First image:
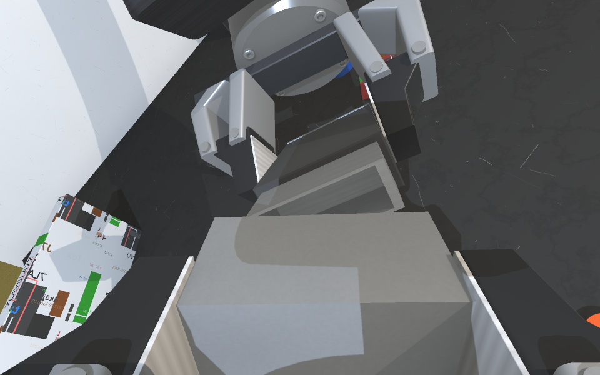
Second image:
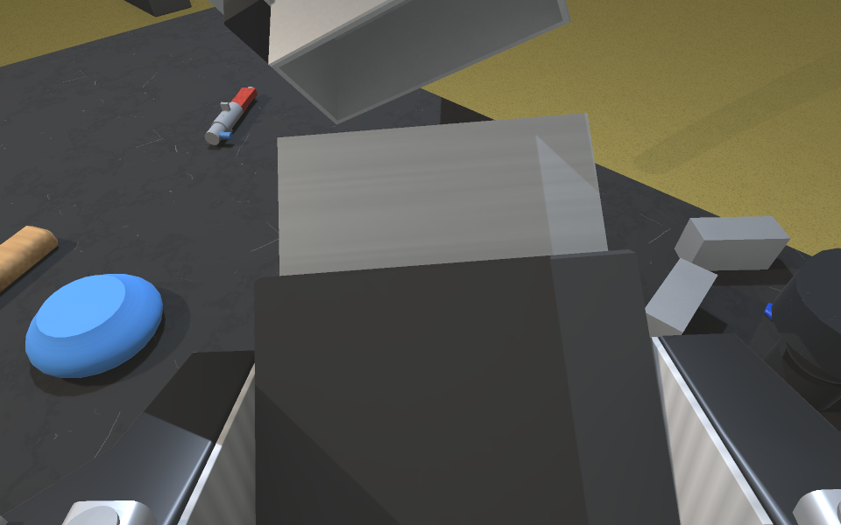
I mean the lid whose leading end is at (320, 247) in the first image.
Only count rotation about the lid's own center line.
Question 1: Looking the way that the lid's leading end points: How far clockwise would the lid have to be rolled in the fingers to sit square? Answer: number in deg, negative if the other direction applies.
0
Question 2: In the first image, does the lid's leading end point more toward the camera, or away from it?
Away
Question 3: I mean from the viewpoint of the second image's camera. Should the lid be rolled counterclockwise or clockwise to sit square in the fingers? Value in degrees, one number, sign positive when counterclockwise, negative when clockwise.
0
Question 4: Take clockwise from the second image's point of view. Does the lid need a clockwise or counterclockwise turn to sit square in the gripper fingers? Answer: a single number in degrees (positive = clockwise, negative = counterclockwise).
0
